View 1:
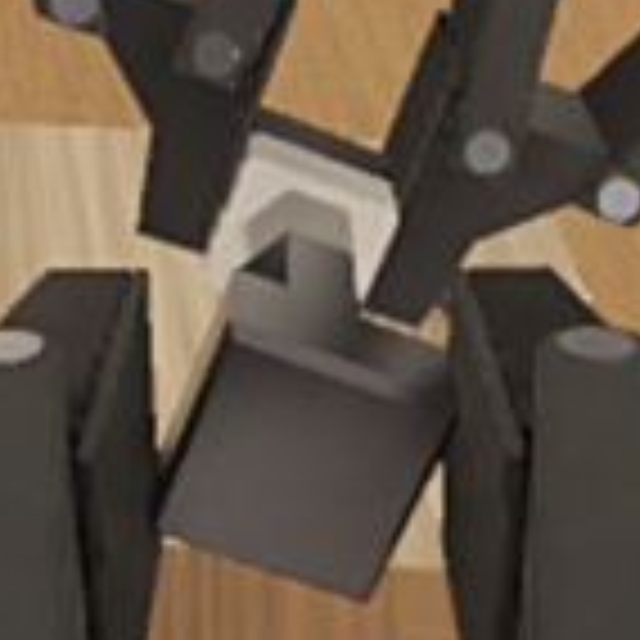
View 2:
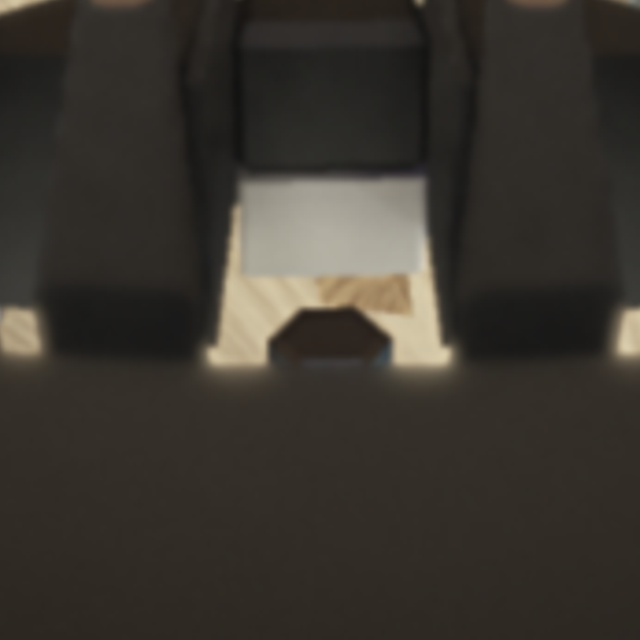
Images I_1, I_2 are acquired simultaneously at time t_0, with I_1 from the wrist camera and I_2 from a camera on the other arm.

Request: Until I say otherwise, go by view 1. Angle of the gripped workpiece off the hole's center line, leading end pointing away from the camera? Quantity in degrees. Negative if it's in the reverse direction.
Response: 0.1

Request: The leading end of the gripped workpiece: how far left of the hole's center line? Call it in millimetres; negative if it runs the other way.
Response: 0.0

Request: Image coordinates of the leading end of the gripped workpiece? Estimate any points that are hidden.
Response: (299, 289)

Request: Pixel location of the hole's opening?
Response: (298, 248)

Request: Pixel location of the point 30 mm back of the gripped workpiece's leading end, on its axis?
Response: (300, 435)

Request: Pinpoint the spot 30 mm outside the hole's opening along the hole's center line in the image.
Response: (299, 370)

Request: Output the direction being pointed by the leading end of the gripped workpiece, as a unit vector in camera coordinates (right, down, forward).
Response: [-0.03, -0.25, 0.97]

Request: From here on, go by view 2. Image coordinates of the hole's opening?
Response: (329, 234)

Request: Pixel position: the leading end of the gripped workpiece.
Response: (330, 332)

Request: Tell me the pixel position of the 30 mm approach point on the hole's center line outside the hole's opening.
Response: (330, 461)

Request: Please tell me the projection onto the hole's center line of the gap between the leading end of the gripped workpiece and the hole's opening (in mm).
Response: 11.8 mm

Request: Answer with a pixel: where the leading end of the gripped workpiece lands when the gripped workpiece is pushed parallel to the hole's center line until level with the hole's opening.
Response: (329, 234)

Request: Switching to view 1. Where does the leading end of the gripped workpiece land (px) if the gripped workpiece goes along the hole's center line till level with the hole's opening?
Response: (299, 248)
